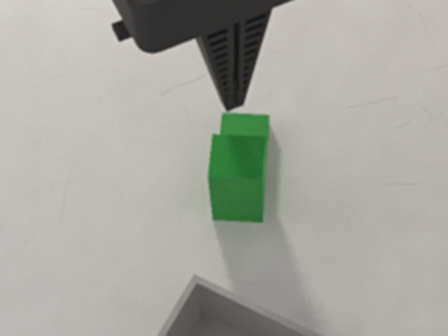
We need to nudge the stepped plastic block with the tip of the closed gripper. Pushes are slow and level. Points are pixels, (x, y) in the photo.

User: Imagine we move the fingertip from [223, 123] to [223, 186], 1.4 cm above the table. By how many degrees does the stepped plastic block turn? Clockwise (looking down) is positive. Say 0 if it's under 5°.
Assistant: -30

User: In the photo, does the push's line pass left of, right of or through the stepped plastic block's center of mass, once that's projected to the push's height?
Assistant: Left of it

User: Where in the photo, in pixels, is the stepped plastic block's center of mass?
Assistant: [239, 171]
